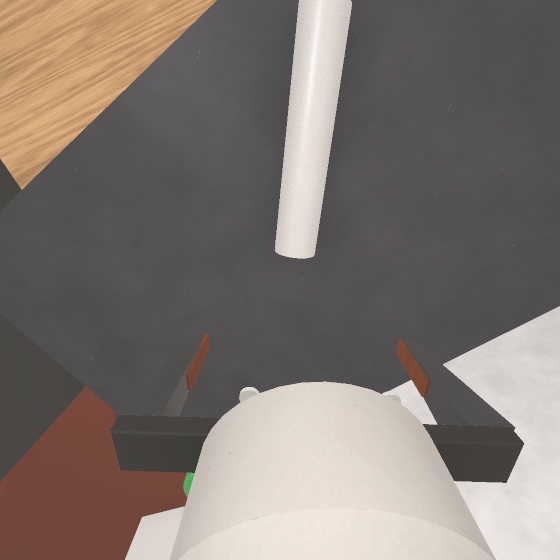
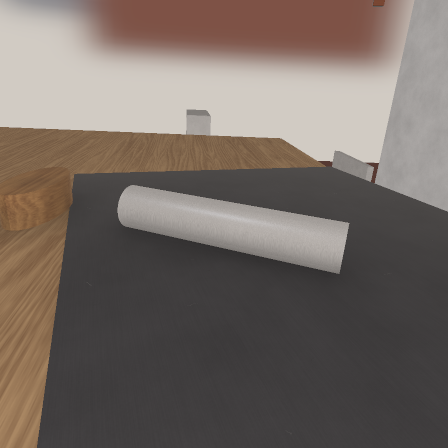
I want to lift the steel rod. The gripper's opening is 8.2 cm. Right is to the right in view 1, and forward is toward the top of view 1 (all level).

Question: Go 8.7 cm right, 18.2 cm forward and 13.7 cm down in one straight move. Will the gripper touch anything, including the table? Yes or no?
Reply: No
